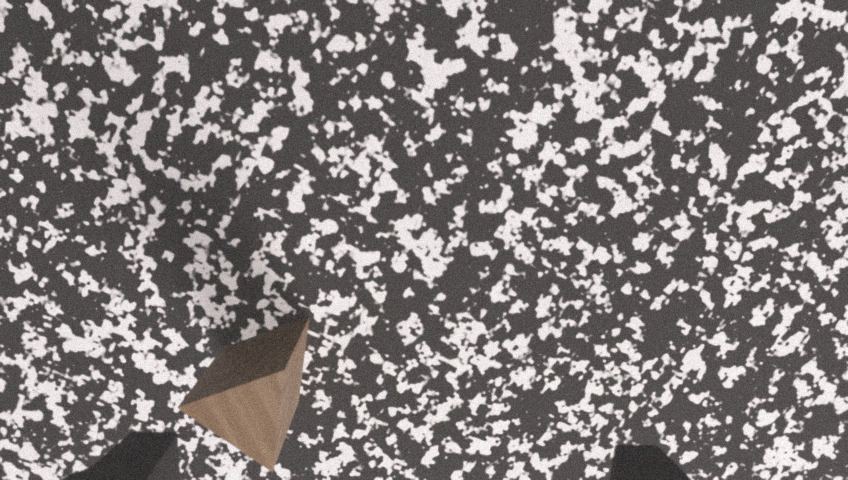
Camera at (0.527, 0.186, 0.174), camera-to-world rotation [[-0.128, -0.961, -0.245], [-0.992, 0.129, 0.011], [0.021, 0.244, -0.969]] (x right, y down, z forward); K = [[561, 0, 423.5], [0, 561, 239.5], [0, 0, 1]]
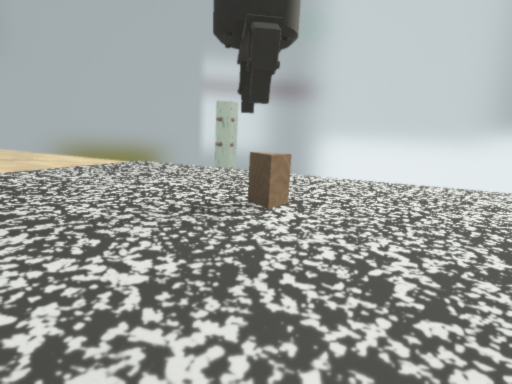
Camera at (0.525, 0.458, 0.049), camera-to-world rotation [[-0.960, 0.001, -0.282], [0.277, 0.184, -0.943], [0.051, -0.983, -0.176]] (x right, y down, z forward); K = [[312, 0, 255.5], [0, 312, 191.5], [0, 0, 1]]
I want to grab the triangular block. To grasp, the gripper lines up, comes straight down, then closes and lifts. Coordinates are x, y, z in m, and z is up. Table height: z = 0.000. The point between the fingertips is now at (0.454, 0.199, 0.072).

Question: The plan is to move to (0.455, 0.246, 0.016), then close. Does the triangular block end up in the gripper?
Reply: Yes.

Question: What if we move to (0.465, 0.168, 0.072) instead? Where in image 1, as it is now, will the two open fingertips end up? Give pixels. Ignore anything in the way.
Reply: (315, 392) and (755, 405)

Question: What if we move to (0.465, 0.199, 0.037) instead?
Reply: (222, 338) and (564, 349)

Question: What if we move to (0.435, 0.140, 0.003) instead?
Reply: (451, 358) and (716, 367)

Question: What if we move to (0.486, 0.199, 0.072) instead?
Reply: (140, 316) and (603, 332)
